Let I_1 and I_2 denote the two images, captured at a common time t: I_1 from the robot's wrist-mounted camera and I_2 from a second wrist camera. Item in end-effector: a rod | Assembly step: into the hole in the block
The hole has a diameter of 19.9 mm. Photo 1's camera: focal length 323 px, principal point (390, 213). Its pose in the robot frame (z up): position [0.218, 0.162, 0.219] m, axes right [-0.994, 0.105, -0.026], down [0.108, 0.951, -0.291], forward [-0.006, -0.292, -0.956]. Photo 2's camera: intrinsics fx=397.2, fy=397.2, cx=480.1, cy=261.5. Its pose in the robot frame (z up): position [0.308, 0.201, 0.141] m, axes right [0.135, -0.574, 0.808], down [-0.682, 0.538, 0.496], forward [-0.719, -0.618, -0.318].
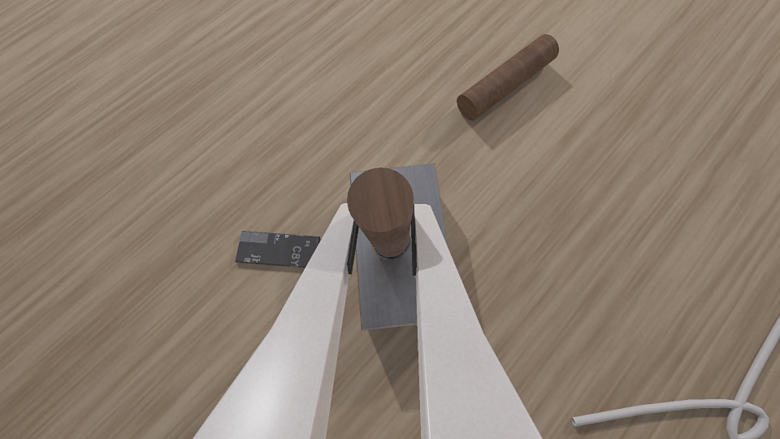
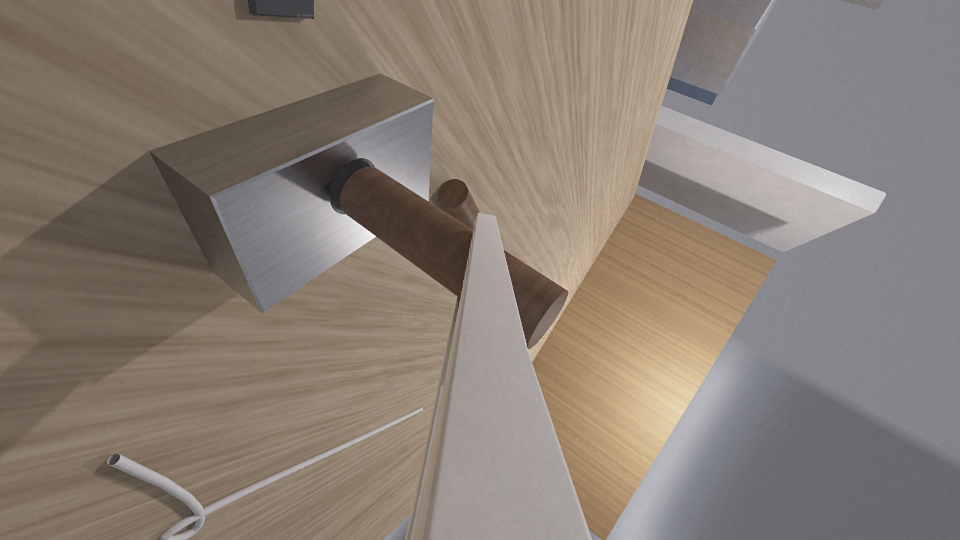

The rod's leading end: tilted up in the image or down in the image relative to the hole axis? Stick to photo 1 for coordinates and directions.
Up

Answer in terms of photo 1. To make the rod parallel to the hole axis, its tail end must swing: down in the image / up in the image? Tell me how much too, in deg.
4 degrees up

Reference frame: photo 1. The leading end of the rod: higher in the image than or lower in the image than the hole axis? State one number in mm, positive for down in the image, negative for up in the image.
0

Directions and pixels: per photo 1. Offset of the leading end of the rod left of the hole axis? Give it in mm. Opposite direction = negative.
0
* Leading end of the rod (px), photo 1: (390, 238)
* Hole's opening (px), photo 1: (390, 240)
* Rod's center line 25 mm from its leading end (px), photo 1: (388, 230)
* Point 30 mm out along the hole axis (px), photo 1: (388, 226)
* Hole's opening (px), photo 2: (354, 187)
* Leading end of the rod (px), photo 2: (363, 192)
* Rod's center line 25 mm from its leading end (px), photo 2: (413, 227)
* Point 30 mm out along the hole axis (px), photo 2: (417, 226)
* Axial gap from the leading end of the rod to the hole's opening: 5 mm
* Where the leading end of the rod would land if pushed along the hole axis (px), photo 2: (354, 187)
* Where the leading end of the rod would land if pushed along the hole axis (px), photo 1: (390, 240)
